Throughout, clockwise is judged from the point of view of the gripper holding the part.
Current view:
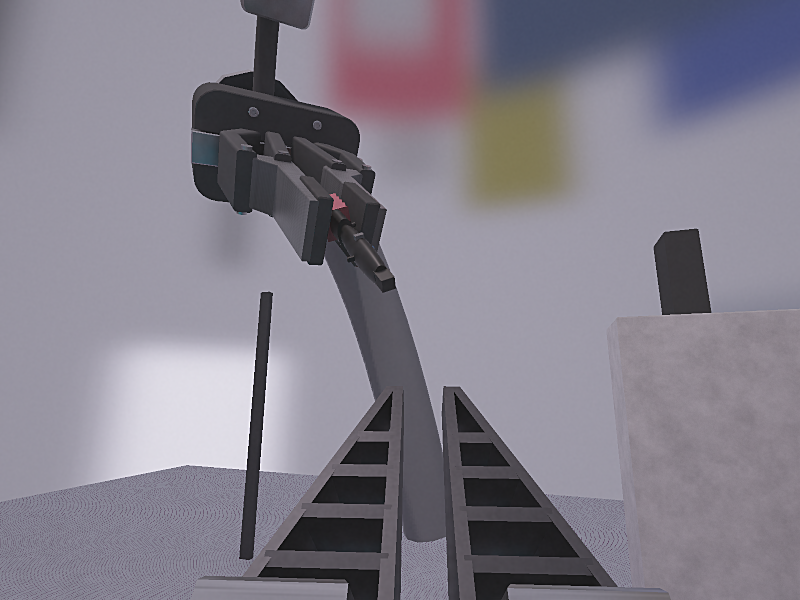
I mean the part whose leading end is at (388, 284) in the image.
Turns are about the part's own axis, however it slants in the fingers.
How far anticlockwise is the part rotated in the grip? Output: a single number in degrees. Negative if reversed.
-21
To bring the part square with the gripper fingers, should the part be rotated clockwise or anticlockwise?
Anticlockwise
